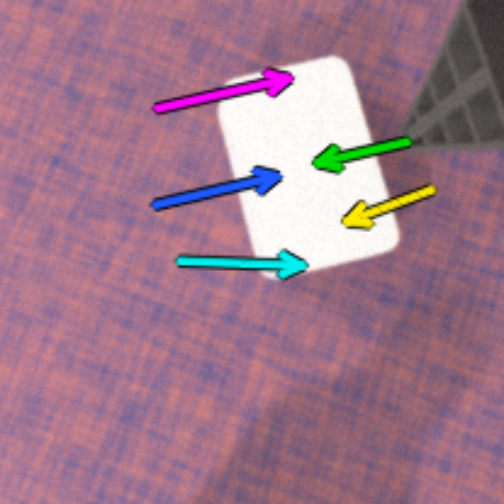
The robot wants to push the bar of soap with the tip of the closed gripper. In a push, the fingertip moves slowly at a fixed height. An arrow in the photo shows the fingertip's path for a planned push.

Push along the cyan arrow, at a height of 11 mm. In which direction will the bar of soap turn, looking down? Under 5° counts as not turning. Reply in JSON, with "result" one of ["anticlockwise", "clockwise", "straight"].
{"result": "anticlockwise"}
